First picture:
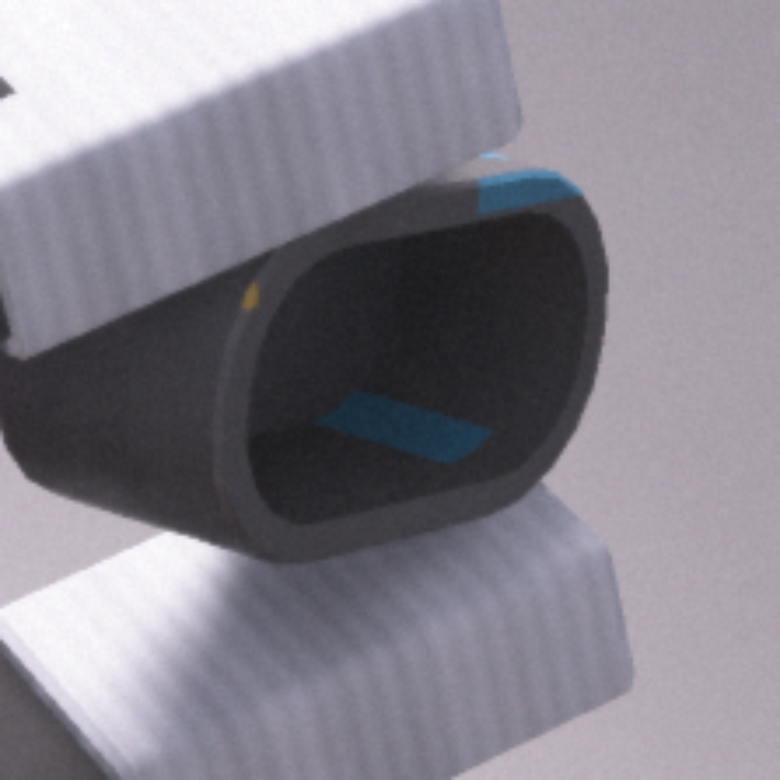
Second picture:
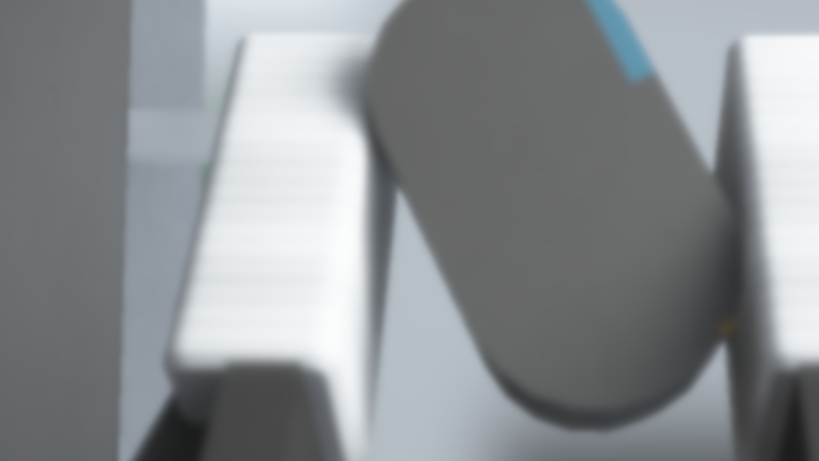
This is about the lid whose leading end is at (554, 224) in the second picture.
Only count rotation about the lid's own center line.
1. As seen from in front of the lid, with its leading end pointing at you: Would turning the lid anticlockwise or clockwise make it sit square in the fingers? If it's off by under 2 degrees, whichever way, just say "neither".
Anticlockwise
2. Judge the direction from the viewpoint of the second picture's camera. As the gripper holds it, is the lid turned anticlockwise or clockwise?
Anticlockwise
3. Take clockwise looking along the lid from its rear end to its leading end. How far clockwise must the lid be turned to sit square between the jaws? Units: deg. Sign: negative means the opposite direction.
26
